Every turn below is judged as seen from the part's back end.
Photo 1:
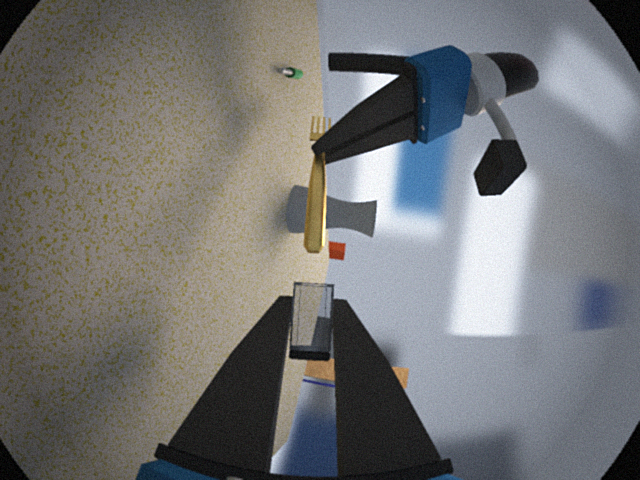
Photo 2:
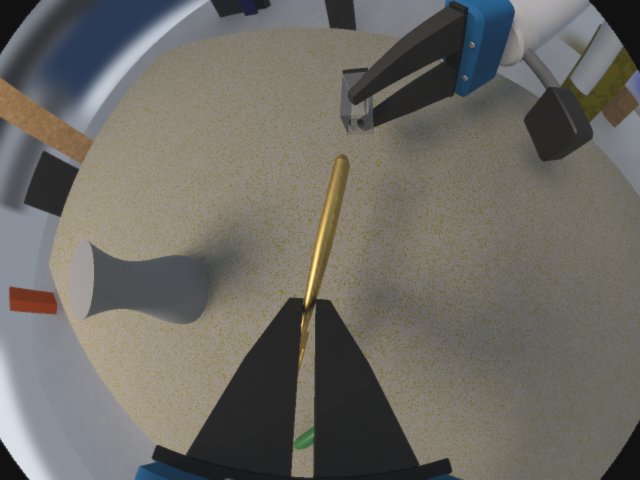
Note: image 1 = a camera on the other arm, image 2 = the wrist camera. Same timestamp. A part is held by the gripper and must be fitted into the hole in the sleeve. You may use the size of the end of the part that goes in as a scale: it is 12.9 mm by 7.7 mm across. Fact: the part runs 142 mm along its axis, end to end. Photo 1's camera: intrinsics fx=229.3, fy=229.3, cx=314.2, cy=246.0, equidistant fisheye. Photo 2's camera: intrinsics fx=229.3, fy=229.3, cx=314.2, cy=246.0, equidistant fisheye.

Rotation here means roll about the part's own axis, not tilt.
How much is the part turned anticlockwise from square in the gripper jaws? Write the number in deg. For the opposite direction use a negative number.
24
